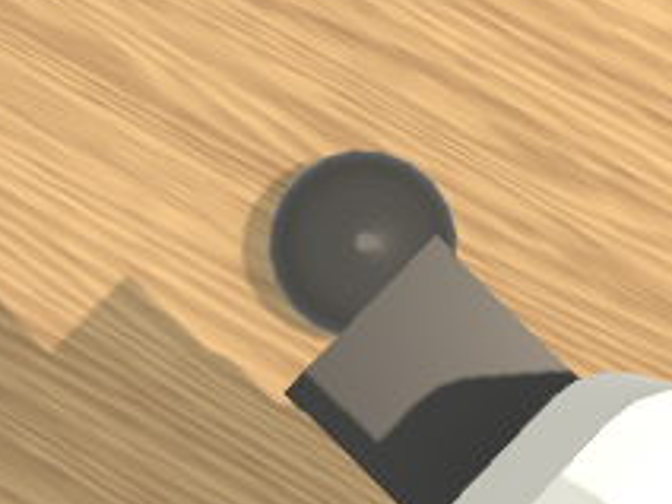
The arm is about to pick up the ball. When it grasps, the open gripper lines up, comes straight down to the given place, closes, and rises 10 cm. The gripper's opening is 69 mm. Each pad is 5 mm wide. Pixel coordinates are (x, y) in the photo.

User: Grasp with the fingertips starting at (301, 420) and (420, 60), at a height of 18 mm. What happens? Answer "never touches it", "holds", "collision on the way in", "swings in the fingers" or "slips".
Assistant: holds
